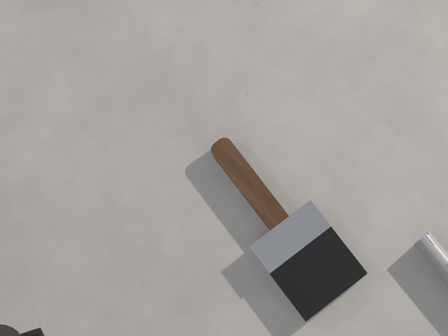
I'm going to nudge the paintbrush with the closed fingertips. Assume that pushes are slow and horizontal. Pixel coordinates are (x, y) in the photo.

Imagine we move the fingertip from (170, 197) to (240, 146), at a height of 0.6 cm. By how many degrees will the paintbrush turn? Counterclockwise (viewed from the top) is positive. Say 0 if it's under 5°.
-17
